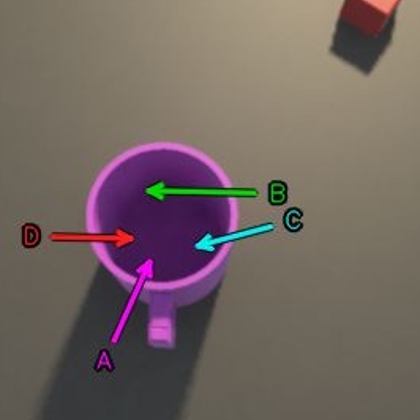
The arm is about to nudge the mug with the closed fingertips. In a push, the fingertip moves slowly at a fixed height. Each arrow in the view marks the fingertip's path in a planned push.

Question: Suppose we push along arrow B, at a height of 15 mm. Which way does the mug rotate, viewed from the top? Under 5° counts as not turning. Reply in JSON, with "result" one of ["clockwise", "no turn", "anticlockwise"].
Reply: {"result": "anticlockwise"}
